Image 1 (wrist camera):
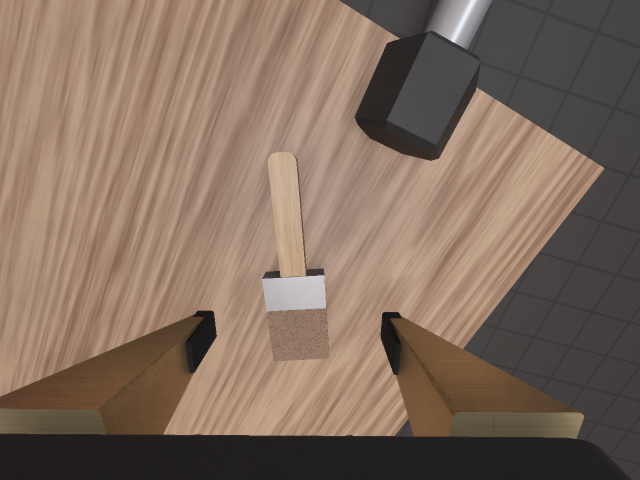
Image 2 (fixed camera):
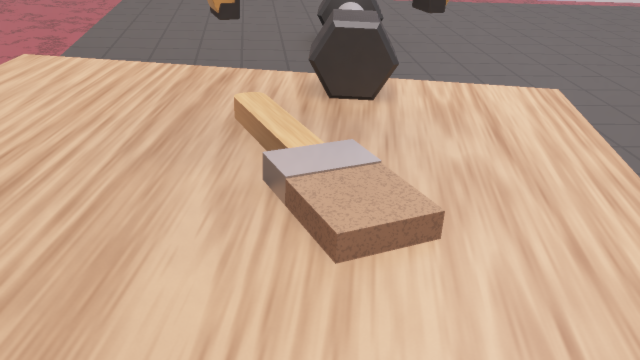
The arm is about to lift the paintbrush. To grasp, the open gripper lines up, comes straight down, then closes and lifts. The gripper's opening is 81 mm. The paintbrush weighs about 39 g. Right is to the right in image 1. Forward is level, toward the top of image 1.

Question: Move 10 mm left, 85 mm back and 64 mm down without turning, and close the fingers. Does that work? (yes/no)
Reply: no

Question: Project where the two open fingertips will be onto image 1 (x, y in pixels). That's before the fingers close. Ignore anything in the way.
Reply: [245, 368] and [344, 369]

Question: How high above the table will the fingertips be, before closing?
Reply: 7 mm

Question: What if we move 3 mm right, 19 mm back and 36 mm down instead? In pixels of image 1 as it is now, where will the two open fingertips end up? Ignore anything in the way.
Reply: [246, 317] and [371, 318]

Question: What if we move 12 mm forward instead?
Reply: [213, 302] and [382, 304]

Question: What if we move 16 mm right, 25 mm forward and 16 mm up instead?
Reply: [232, 292] and [433, 293]

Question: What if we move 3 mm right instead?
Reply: [221, 323] and [386, 325]
